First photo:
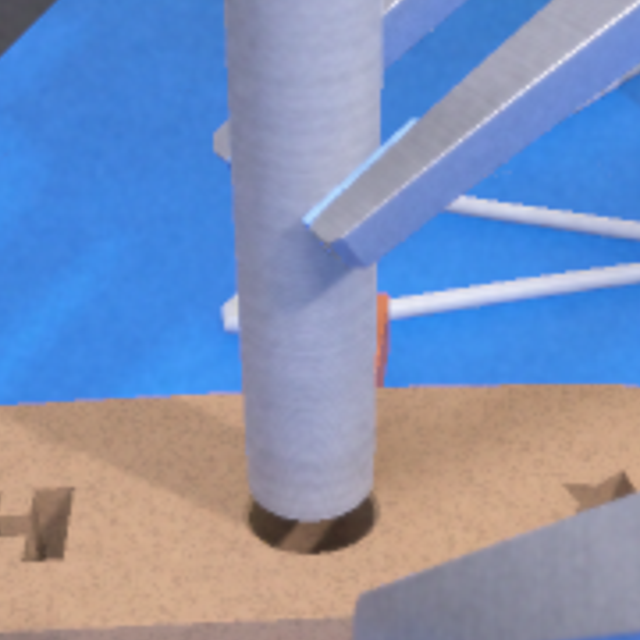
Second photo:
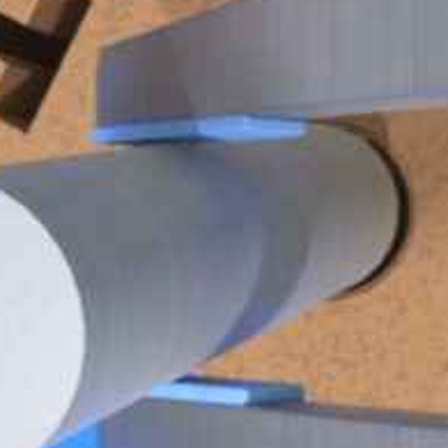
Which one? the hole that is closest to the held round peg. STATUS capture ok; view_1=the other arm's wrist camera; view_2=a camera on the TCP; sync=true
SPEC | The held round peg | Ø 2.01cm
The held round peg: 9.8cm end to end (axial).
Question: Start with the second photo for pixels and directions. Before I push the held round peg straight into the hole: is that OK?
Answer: Not yet. Tilt the held round peg's back end 3 degrees right and 6 degrees up in the image, pivoting on its tip. Then slide it straight in.
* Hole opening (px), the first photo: (311, 511)
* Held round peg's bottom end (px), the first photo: (310, 476)
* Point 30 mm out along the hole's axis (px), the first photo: (306, 355)
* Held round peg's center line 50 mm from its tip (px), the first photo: (306, 217)
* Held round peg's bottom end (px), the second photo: (314, 209)
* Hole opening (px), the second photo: (326, 210)
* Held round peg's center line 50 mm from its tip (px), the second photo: (180, 252)
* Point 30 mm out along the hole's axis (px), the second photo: (270, 202)
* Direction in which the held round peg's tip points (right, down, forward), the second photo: [0.33, -0.11, 0.94]
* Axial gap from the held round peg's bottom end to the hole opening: 7.0 mm
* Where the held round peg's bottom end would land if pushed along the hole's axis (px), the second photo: (326, 210)
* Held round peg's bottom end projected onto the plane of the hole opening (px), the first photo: (311, 511)
